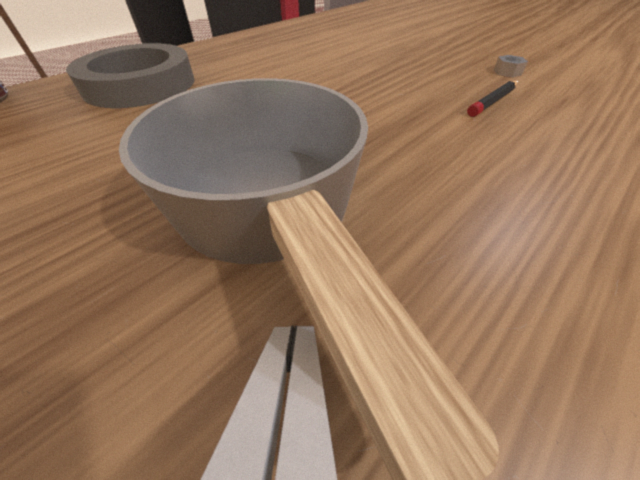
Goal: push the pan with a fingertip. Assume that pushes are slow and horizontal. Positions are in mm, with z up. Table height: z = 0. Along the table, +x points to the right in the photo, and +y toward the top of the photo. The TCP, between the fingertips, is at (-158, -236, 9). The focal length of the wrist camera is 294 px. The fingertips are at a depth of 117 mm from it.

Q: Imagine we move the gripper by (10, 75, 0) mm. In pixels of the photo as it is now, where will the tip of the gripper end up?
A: (320, 206)

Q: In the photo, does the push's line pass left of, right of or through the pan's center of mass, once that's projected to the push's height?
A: Right of it

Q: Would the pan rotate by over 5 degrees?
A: Yes.
